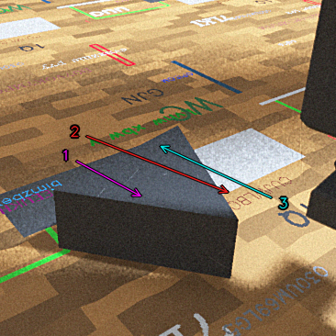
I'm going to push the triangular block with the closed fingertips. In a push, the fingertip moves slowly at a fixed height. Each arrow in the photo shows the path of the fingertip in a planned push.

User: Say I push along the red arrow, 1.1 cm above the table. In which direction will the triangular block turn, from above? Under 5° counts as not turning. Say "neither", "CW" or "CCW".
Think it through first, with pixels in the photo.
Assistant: The push goes from [86, 136] to [227, 191].
In the photo, it goes mostly right.
The center of mass is at [155, 202].
The push's line passes above the center of mass.
Pushing right, above the center of mass, turns it clockwise.
Answer: CW
